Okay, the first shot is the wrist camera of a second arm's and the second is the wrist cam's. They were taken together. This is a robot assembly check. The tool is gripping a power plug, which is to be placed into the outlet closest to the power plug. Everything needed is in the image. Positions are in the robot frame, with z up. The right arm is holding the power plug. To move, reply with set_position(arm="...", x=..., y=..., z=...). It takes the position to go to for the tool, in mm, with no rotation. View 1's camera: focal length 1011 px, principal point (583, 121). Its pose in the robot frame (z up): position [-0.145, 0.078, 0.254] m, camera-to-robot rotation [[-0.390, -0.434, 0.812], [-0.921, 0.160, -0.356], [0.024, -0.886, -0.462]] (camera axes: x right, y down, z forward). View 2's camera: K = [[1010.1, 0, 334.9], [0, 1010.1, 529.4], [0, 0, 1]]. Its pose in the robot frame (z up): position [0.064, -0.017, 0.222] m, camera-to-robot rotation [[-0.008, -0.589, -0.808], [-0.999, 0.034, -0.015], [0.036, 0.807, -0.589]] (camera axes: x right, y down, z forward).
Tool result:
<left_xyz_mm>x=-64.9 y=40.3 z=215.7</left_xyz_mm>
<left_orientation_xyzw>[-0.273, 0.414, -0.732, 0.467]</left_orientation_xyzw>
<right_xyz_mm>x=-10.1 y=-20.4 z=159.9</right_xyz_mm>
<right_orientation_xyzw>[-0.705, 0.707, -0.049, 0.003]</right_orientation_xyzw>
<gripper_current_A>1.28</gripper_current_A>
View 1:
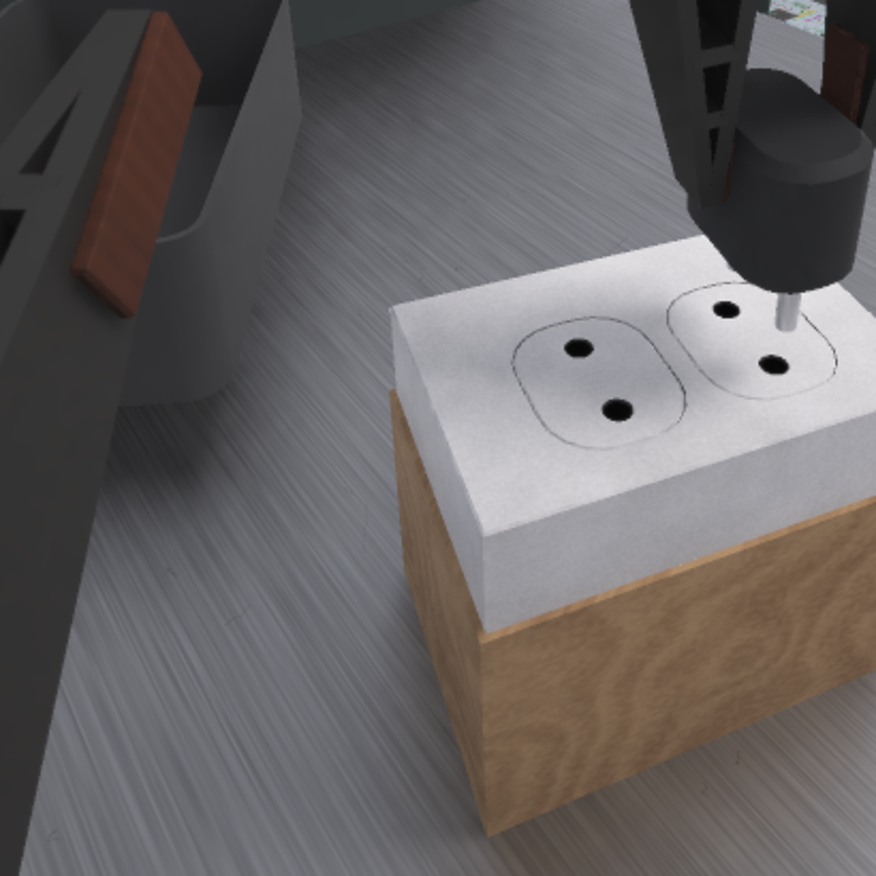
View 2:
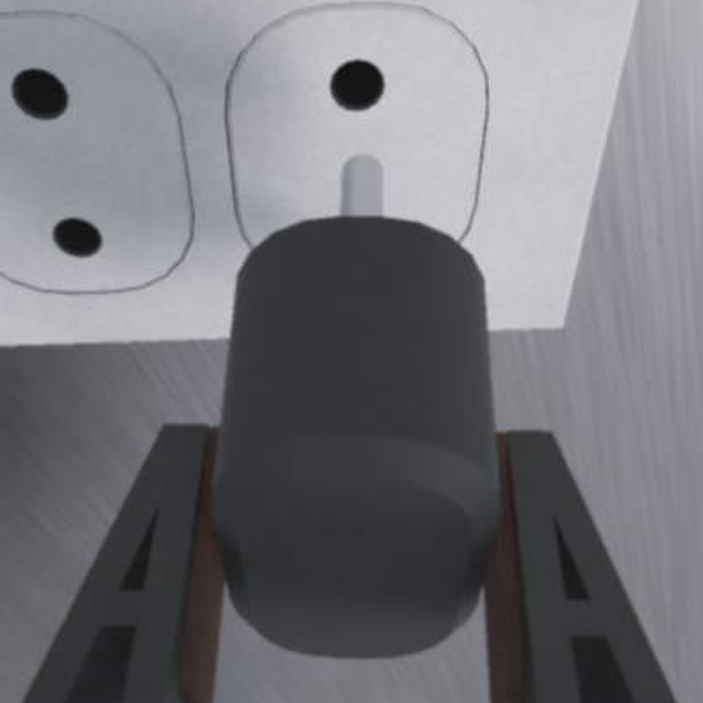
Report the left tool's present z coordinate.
215.7
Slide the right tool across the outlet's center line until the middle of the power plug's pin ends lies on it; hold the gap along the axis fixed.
set_position(arm="right", x=-8.3, y=-20.4, z=159.9)
